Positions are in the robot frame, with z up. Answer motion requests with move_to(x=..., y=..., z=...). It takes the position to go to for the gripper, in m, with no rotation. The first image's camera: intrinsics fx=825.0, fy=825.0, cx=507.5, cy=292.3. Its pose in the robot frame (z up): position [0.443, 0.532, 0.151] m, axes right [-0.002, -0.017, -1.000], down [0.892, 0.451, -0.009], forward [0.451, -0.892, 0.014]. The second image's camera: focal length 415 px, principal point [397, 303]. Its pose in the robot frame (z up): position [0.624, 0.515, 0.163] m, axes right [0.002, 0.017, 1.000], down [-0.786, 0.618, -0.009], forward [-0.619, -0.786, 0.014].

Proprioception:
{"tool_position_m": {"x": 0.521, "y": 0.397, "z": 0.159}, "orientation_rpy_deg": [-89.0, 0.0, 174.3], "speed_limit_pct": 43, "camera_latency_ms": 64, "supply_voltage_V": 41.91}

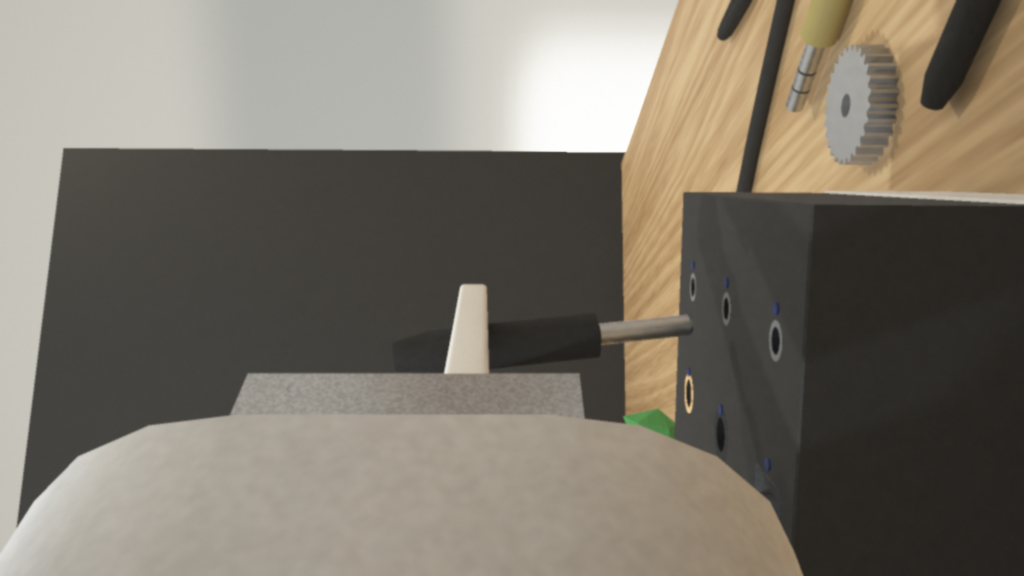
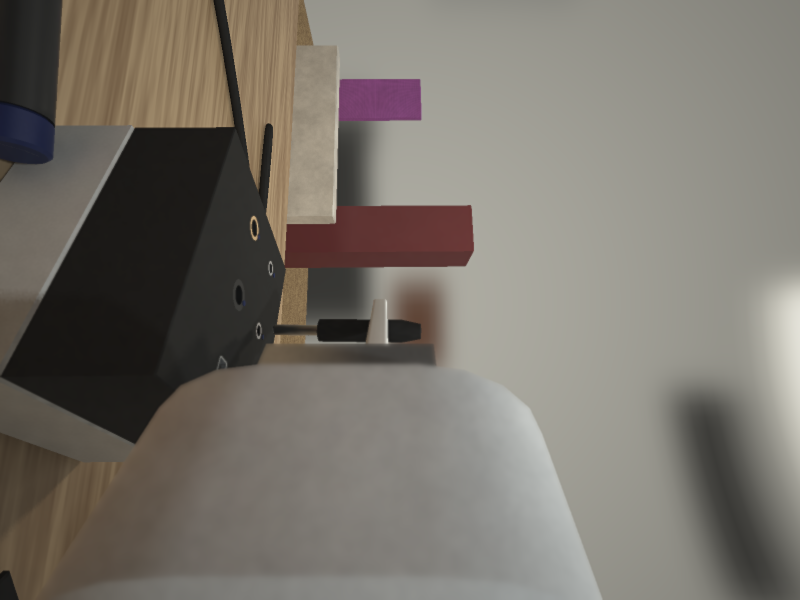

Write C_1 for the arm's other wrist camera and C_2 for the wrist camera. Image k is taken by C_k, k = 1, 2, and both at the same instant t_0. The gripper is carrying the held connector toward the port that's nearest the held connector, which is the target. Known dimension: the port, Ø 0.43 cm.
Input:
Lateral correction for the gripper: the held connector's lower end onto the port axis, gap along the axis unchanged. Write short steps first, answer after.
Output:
Now at {"x": 0.521, "y": 0.397, "z": 0.159}
Move by {"x": -0.002, "y": -0.002, "z": 0.000}
x: 0.521 - 0.002 = 0.519
y: 0.397 - 0.002 = 0.395
z: 0.159 + 0.000 = 0.159
So: move_to(x=0.519, y=0.395, z=0.159)
